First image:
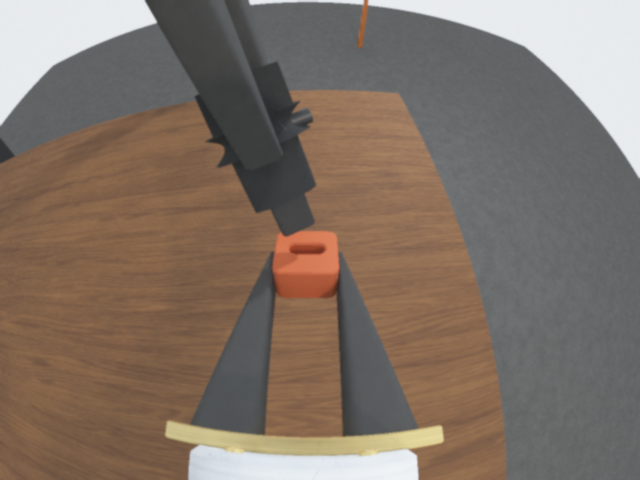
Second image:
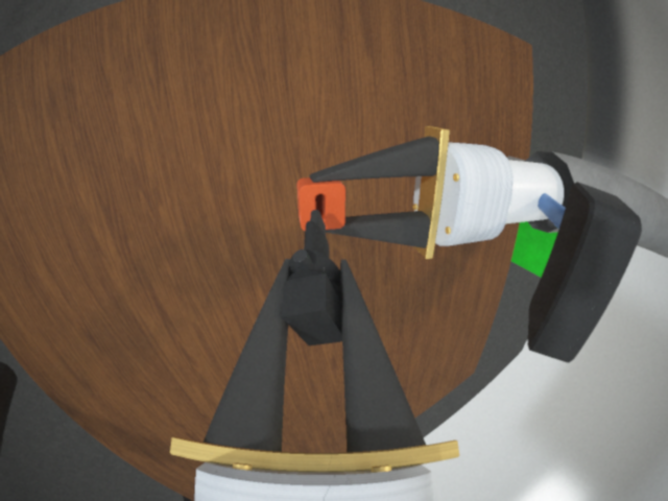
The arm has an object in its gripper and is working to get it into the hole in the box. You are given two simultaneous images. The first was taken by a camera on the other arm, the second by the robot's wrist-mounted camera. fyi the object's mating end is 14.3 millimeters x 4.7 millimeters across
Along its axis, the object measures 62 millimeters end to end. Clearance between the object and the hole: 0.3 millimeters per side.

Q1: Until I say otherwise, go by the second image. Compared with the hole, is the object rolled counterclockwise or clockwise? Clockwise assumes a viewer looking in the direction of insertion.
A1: Counterclockwise
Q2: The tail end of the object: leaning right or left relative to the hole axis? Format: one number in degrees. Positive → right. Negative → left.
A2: -15
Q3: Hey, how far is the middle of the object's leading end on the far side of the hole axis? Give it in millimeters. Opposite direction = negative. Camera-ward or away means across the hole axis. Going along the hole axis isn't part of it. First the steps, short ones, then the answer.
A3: The second image: leading end at (318, 219), hole at (320, 207)
The first image: leading end at (299, 228), hole at (306, 248)
Let g be the gap along the axis, d the offset away from the second image's camera, and s the offset to the right in the second image
s ≈ -3.5 mm
In the second image it looks 5.0 mm out along the axis: 0.37 g + 0.93 d + 0.03 s = 5.0
In the first image it looks 8.0 mm out along the axis: 0.7 g - 0.21 d - 0.68 s = 8.0
Solving: g = 8.6 mm, d = 2.1 mm
Final answer: 2.1
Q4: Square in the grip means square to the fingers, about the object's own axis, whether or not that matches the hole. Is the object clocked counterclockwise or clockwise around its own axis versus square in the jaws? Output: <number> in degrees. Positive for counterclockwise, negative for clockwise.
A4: 18
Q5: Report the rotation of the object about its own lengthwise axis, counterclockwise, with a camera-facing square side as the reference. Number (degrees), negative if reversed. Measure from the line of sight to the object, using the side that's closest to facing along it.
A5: 20
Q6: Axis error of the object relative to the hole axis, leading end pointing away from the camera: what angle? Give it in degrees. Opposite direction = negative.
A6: -16
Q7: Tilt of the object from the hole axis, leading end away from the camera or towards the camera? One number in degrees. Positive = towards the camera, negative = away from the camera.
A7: 16
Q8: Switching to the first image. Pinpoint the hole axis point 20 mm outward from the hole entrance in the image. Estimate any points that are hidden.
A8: (306, 209)
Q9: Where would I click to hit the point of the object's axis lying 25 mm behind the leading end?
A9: (275, 173)
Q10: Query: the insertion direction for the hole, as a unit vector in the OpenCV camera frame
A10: [-0.02, 0.72, 0.69]
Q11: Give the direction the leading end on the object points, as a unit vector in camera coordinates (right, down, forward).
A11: [0.32, 0.78, 0.54]
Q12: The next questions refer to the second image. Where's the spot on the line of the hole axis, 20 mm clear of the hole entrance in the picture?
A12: (327, 222)
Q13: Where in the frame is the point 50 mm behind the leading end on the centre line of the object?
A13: (316, 304)
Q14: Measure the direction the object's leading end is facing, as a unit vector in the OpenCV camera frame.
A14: [-0.02, -0.75, 0.66]
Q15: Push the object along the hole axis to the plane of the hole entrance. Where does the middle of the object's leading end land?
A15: (316, 213)
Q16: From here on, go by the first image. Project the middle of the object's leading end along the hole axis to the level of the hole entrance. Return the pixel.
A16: (299, 243)
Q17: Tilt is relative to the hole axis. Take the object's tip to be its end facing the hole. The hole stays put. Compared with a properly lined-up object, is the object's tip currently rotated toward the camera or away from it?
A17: The tip is rotated 11° toward the camera.
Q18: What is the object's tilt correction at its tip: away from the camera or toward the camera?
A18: The tip needs 11° away from the camera.
